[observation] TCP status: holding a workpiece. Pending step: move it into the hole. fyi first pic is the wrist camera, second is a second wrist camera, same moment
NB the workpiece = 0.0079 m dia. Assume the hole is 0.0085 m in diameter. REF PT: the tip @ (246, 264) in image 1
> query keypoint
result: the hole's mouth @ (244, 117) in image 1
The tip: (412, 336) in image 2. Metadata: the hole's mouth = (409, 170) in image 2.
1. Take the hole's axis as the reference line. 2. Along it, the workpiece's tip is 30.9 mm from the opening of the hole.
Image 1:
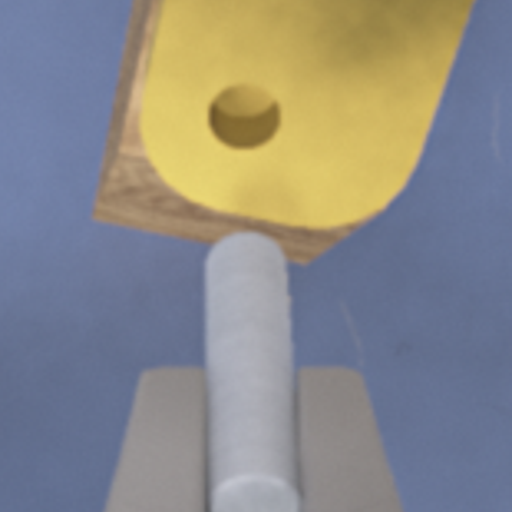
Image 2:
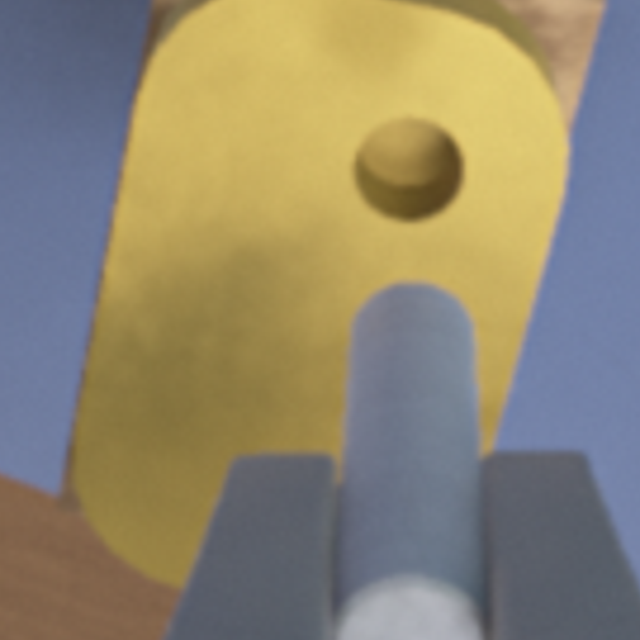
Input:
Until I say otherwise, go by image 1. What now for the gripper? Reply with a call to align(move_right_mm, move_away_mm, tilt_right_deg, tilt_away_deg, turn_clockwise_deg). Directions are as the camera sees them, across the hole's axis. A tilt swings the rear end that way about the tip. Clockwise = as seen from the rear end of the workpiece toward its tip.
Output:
align(0.0, 0.0, -1, 0, 0)
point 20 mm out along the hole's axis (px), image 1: (245, 207)
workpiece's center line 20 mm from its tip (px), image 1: (250, 386)
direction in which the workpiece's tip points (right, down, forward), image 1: [-0.01, -0.60, 0.80]
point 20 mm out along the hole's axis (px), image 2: (411, 270)
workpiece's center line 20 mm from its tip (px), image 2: (411, 484)
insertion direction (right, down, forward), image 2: [-0.02, -0.42, 0.91]
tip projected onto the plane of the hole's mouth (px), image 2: (409, 170)
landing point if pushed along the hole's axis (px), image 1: (244, 117)
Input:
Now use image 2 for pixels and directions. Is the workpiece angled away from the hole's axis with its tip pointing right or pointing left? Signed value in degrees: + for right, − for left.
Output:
1
